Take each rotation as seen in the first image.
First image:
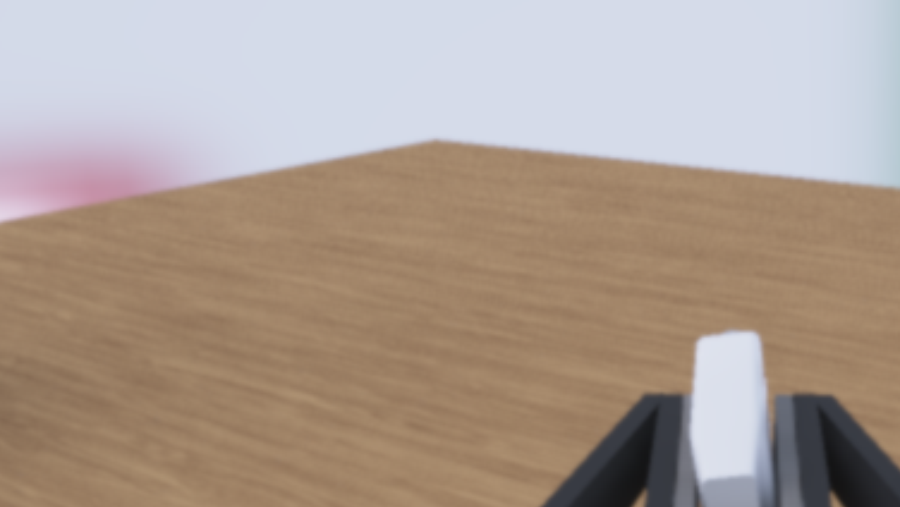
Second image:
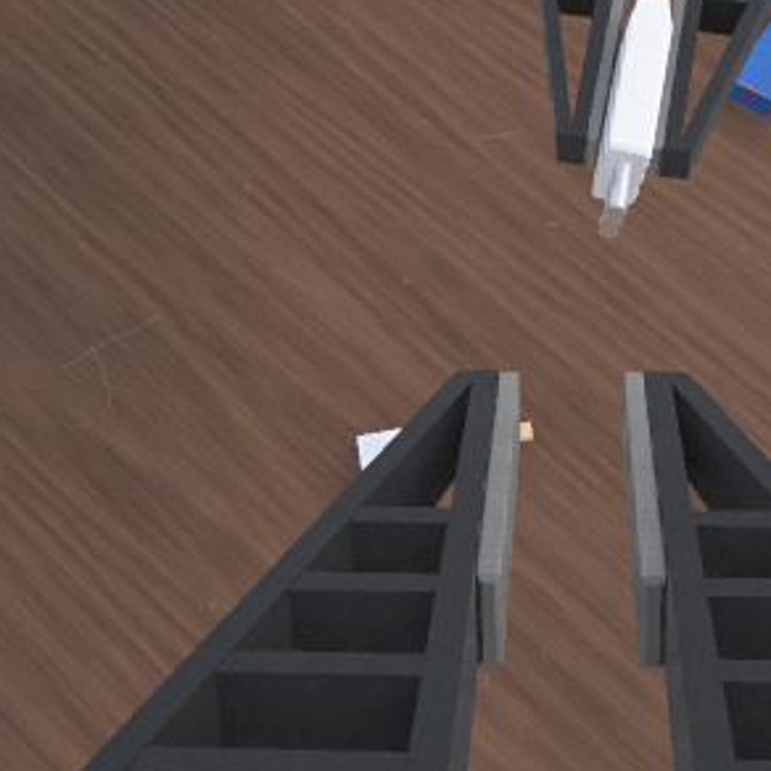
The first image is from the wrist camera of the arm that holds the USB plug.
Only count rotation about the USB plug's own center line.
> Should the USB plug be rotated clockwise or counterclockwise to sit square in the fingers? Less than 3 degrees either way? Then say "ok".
clockwise
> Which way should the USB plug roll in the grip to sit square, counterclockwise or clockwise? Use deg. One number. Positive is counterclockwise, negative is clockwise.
-8
